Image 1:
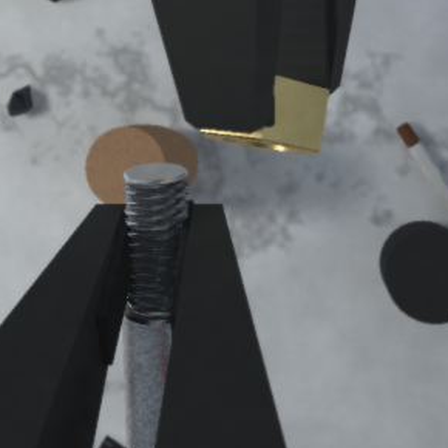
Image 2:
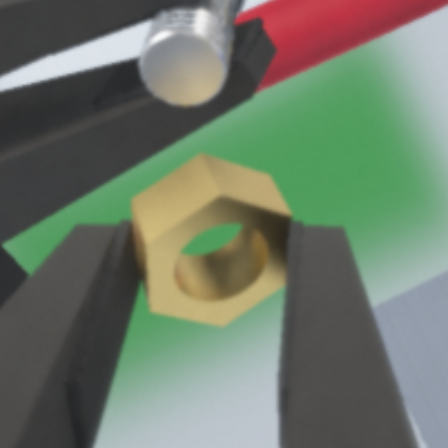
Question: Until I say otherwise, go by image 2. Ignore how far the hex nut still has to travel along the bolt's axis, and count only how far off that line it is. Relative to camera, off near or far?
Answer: Far
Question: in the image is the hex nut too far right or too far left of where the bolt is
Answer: too far right
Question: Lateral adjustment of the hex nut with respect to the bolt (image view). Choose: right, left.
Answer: Left
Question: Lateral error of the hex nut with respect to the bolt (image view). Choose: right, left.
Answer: Right
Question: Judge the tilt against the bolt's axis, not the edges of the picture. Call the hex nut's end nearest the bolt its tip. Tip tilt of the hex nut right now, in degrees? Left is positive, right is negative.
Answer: +19°
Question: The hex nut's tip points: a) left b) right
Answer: a
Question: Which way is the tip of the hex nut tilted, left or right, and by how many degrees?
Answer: Left, 19 degrees
